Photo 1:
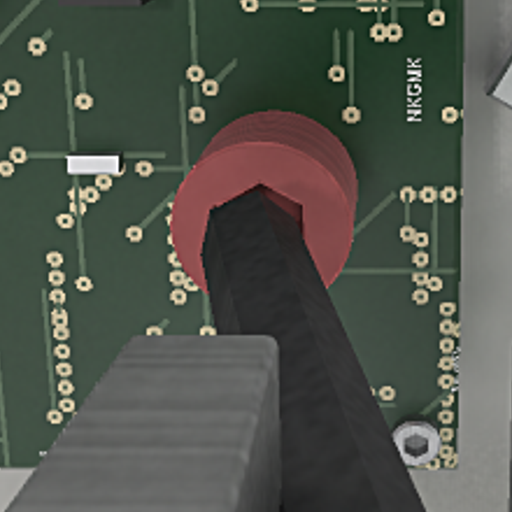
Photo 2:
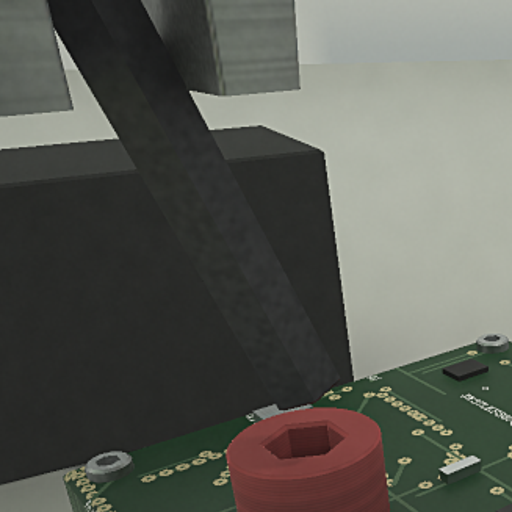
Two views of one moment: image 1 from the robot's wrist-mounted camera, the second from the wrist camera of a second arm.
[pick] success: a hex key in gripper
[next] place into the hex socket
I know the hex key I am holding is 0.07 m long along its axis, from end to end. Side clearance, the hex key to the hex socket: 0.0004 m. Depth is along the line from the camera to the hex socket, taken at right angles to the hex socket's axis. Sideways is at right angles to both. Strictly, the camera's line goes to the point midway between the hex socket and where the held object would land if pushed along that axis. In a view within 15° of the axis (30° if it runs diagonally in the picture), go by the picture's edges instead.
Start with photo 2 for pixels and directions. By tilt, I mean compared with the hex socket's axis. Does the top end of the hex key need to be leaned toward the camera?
No
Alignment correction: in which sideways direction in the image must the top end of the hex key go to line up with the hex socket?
Right
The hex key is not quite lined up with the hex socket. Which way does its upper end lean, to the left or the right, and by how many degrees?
To the left, 17.7°
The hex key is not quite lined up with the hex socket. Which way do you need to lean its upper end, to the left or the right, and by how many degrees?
To the right, 17.7°
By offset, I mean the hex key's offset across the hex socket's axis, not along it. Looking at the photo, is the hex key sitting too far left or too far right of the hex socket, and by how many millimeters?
Too far right, 1 mm
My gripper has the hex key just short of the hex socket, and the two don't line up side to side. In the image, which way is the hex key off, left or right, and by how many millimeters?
Right, 1 mm
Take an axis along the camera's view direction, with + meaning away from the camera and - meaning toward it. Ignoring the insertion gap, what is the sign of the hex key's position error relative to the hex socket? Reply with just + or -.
-
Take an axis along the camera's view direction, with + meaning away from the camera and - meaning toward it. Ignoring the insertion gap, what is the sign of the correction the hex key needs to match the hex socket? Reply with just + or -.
+
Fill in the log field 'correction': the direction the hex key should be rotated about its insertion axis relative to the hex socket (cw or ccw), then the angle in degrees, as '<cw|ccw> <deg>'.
ccw 13.6
